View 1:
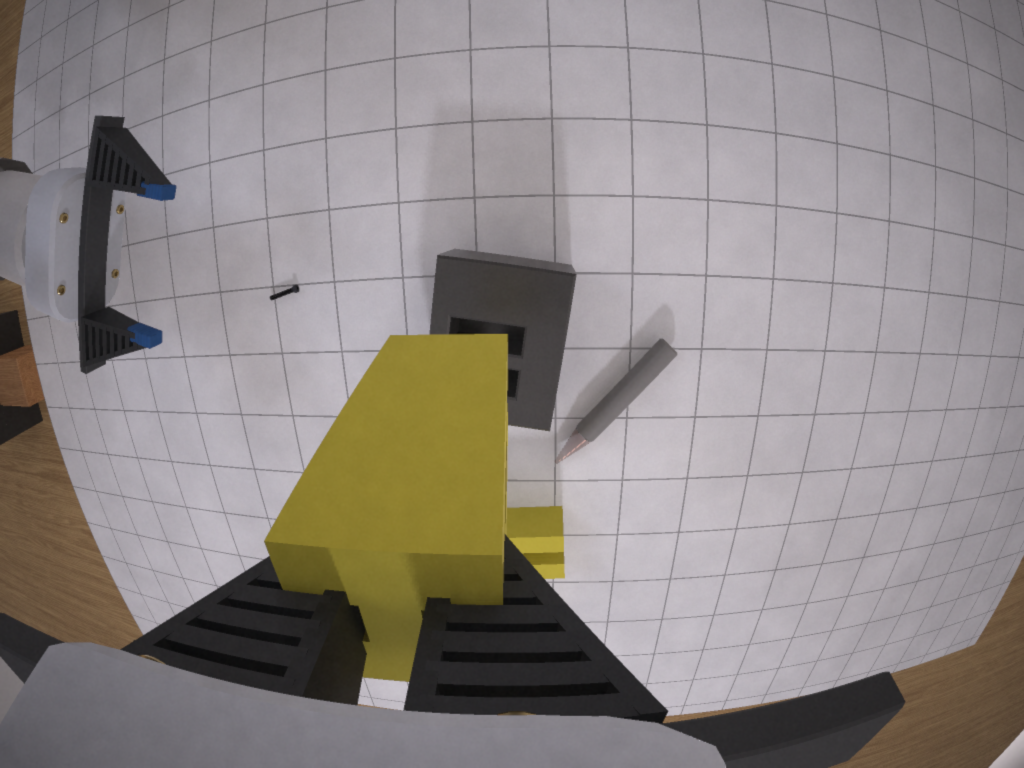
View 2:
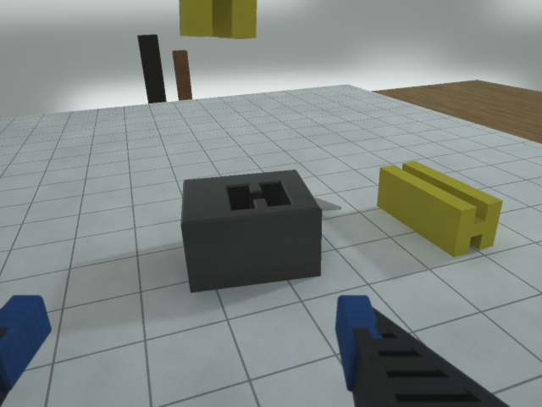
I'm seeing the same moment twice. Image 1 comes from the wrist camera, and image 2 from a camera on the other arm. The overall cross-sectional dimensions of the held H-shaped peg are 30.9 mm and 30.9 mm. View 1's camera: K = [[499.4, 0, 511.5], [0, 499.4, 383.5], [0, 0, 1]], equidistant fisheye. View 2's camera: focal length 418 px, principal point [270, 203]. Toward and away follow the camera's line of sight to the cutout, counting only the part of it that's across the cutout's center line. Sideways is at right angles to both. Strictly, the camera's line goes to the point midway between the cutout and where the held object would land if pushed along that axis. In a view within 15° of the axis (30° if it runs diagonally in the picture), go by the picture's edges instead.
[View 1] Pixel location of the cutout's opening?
[483, 358]
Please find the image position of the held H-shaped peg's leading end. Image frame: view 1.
[450, 388]
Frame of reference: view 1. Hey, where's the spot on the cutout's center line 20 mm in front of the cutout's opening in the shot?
[476, 372]
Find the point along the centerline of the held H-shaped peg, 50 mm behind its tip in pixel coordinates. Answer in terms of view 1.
[422, 504]
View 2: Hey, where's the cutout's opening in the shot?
[257, 194]
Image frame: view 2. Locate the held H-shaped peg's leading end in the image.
[216, 36]
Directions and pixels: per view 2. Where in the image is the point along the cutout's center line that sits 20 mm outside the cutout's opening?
[256, 161]
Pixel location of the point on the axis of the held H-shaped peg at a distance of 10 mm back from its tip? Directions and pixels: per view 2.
[216, 13]
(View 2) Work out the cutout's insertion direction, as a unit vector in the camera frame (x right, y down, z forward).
[0.04, 0.90, 0.43]
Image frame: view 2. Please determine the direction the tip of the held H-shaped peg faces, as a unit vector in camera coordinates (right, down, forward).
[-0.04, 0.94, 0.34]
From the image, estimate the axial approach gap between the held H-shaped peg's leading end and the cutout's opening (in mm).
84 mm
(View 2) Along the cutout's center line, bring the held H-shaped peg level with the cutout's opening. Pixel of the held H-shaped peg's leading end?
[229, 197]
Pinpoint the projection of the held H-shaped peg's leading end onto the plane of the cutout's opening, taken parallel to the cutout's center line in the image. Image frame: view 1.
[486, 323]
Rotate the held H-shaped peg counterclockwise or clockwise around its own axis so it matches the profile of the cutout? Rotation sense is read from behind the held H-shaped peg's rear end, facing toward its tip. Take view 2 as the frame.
Clockwise
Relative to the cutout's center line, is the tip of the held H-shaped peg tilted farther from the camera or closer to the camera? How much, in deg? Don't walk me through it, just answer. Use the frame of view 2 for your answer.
Closer, 5°
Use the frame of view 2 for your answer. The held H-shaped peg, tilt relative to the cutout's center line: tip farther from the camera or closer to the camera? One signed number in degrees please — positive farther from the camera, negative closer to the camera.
-5
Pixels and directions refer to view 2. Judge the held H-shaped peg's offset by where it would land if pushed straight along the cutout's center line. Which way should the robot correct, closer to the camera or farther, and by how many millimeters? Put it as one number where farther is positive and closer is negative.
+2 mm
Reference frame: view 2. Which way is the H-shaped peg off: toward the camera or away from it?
Toward the camera, 2 mm.
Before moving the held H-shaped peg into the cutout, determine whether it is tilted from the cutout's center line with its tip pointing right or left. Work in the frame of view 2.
Left
